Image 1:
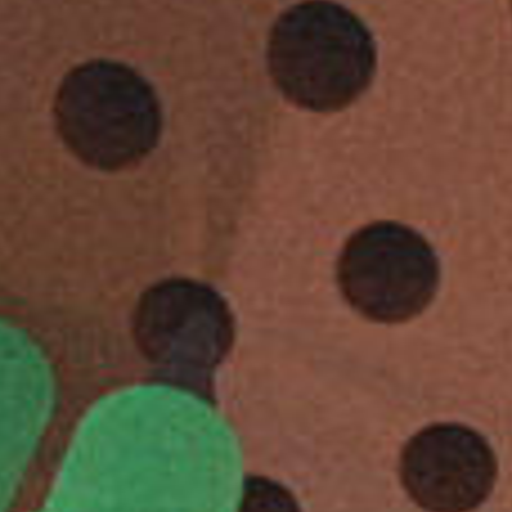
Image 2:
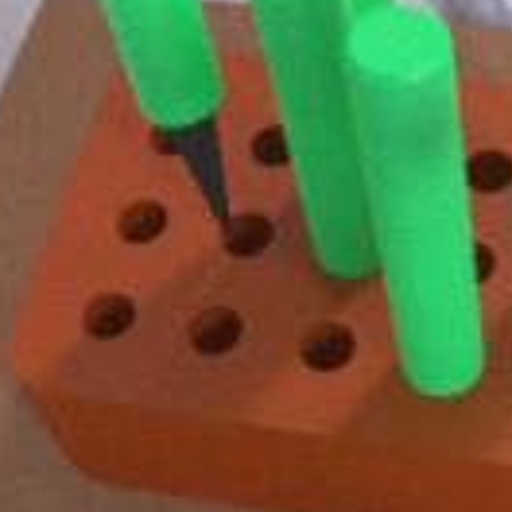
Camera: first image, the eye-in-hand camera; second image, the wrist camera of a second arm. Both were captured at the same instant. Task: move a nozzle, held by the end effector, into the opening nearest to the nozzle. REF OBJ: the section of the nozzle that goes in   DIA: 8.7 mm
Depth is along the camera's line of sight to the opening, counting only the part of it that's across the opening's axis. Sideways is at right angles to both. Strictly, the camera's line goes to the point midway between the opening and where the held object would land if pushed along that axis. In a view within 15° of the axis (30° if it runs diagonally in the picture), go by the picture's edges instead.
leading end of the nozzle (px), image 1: [203, 319]
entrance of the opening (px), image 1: [183, 327]
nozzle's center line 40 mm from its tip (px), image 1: [147, 497]
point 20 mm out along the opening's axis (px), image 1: [155, 406]
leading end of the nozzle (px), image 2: [227, 228]
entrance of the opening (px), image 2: [246, 234]
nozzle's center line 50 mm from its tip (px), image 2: [157, 20]
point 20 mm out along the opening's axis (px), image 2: [222, 161]
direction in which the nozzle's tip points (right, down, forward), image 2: [0.06, 0.44, 0.90]
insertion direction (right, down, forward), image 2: [0.05, 0.43, 0.90]
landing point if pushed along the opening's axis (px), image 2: [230, 237]
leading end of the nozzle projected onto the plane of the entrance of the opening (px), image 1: [206, 309]
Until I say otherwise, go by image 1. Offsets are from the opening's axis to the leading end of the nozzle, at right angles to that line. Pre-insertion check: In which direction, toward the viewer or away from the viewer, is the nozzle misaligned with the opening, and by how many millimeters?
Toward the viewer, 2 mm
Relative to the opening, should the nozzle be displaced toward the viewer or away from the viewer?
Away from the viewer
